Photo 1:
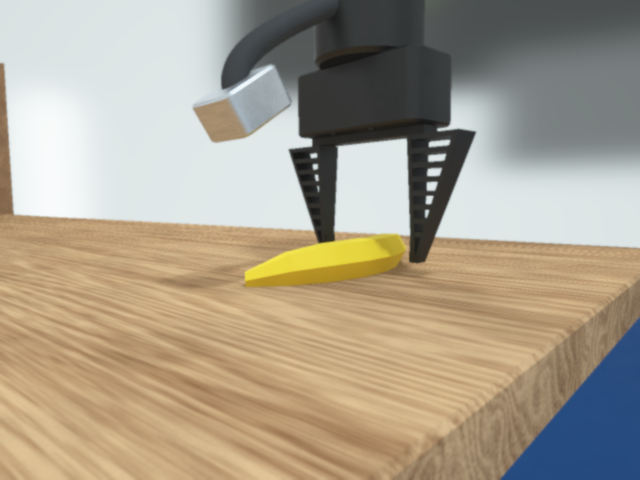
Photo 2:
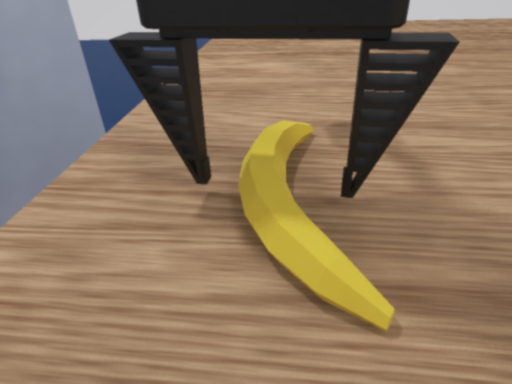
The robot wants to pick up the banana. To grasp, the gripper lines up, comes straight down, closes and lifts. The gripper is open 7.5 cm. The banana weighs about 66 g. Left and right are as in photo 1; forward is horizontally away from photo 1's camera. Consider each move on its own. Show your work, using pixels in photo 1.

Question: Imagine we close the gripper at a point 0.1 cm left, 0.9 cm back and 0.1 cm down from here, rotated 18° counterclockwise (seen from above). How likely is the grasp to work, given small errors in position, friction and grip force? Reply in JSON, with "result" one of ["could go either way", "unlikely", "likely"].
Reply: Open fingertips: (320, 257) and (422, 263)
Their height above the table: 0.9 cm
Way in: clear.
The fingers overlap it by 1.5 cm from their tips.
Width at the pads: 2.7 cm
Once gripped, the pads press on it about 10° from head-on.
Weight: about 66 g
Center of mass: (362, 254), 1.3 cm horizontally from the middle of where it's gripped
The pads can hold that.
Answer: {"result": "likely"}

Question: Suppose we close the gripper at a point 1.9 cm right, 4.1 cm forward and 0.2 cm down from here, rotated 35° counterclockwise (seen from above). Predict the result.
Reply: Open fingertips: (340, 252) and (437, 253)
Their height above the table: 0.7 cm
Way in: clear.
The fingers overlap it by 1.5 cm from their tips.
Width at the pads: 2.5 cm
Once gripped, the pads press on it head-on.
Weight: about 66 g
Center of mass: (362, 254), 4.8 cm horizontally from the middle of where it's gripped
The pads can hold that.
Answer: It's held firmly, and lifts cleanly.
